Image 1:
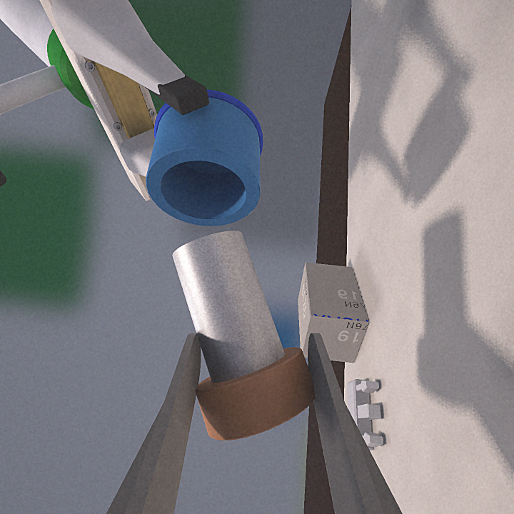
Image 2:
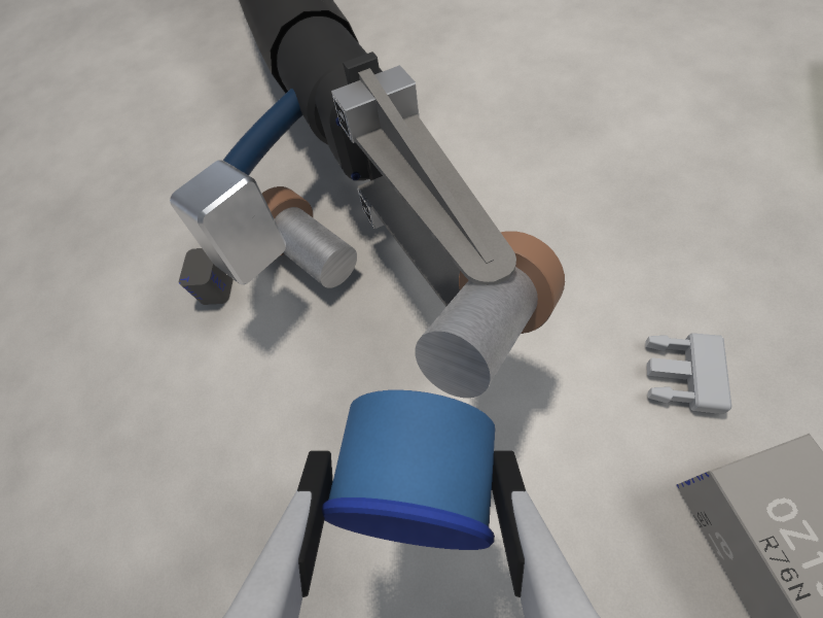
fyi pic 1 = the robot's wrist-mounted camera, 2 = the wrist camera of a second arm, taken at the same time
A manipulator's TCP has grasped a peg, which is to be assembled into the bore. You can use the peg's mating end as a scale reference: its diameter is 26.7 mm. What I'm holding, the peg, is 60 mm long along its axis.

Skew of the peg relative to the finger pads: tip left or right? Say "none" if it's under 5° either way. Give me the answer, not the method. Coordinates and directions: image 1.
Left
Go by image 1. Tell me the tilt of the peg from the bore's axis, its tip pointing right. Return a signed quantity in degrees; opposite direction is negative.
-23
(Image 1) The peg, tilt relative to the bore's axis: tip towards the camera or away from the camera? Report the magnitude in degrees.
Towards, 17°
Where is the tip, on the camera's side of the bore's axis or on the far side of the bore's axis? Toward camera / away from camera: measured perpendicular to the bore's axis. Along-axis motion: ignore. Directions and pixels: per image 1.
Far side
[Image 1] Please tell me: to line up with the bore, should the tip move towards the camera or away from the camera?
Towards
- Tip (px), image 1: [208, 245]
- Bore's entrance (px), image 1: [204, 193]
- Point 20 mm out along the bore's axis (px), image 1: [199, 236]
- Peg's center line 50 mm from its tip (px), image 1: [253, 380]
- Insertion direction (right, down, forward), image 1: [0.00, -0.86, 0.51]
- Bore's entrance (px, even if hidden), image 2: [421, 419]
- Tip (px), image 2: [451, 365]
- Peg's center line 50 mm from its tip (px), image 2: [508, 287]
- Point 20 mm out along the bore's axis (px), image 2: [430, 359]
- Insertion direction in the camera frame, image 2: [-0.15, 0.84, -0.53]
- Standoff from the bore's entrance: 20 mm
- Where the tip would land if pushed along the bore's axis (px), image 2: [444, 424]
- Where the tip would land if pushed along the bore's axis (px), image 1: [211, 204]
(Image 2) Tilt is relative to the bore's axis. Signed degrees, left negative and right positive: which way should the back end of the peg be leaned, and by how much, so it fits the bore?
-22°
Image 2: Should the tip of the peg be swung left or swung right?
It should be swung right.
